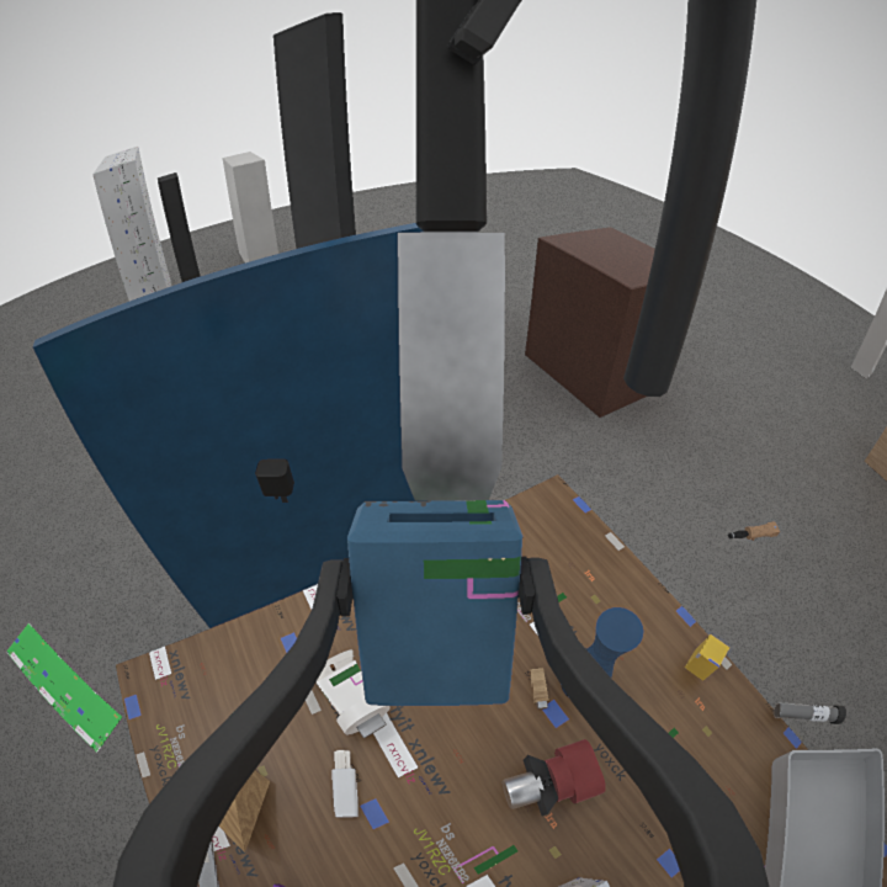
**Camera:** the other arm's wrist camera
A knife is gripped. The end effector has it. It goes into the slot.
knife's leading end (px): [452, 499]
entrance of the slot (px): [442, 517]
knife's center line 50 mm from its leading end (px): [451, 278]
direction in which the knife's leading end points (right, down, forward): [0.01, 0.96, 0.28]
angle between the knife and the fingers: 26.2 degrees
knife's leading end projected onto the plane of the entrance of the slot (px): [451, 525]

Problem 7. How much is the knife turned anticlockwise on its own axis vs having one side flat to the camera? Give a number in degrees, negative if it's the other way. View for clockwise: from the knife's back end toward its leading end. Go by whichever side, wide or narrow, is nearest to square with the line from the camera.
1.8

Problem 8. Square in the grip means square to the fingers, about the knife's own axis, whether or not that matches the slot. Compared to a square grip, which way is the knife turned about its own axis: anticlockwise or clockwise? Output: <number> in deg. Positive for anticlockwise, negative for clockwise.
-21.3

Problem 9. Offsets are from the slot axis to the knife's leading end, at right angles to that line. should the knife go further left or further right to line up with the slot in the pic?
further left

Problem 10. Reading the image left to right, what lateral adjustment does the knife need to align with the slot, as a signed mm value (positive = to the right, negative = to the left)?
-2.4 mm

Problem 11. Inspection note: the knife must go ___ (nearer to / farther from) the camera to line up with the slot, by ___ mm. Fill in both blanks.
Farther from, 4.9 mm

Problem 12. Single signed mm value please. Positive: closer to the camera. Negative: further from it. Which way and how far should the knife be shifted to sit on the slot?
-4.9
